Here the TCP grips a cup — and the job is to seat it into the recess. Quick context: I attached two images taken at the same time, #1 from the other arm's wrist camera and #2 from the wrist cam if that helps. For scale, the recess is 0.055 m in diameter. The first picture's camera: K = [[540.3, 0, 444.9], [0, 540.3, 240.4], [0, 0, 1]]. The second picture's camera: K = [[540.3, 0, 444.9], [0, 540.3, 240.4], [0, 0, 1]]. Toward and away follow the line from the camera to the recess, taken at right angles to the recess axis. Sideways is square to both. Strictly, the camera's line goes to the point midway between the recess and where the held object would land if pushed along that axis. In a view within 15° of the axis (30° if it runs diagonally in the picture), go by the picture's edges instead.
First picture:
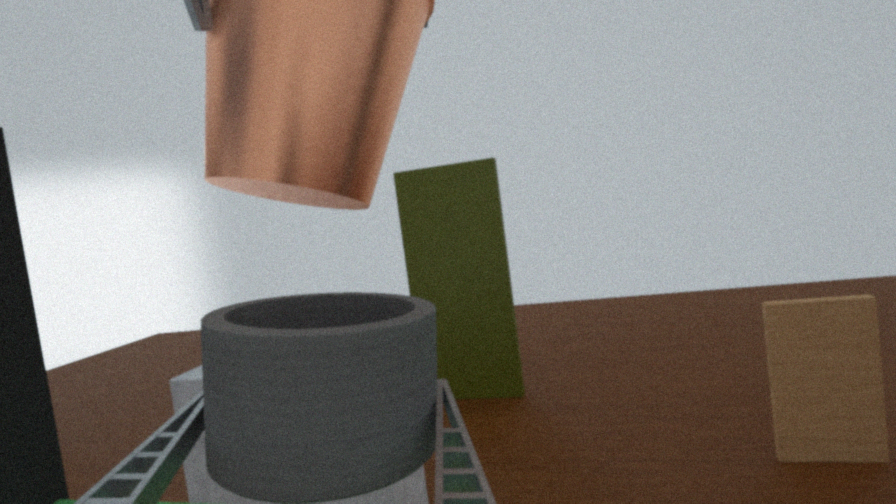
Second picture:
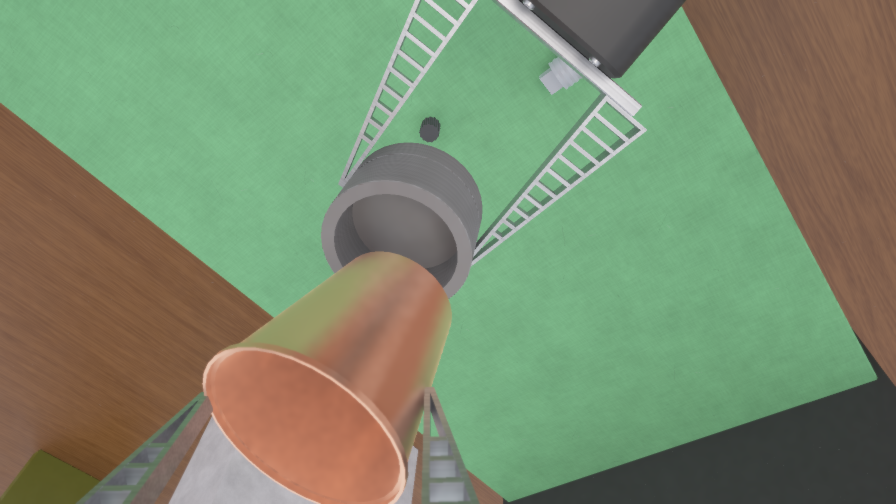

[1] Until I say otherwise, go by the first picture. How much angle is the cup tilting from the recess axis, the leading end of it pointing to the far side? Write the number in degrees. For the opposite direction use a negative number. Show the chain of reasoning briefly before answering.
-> If it were straight, the cup would be seen about 92° from end-on
It's seen about 96° from end-on
Its rear end leans 96 - 92 = 4° to the far side, so its leading end points to the near side
Final answer: -4
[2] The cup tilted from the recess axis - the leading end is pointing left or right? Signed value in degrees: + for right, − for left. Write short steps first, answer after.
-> Leading end at (290, 195)
50 mm back along its center line: (316, 27)
If it were straight, that would be at (284, 16)
The difference has a component of 31.8 px right
At about 3.62 px/mm, that's 31.8 / 3.62 = 8.8 mm
Its rear end leans asin(8.8 / 50) = 10° that way, so its leading end points left
Final answer: -10
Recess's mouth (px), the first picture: (323, 308)
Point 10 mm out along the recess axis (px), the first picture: (322, 275)
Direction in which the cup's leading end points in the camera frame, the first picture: [-0.13, 0.99, -0.07]
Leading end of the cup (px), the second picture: (395, 302)
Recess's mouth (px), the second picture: (395, 250)
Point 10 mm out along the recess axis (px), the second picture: (389, 263)
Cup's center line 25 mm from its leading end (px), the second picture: (364, 345)
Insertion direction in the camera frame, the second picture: [0.17, -0.53, 0.83]
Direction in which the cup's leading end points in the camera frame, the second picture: [0.36, -0.51, 0.78]
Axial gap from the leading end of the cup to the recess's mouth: 33.8 mm
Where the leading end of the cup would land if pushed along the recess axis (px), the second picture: (415, 253)
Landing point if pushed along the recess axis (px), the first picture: (293, 312)
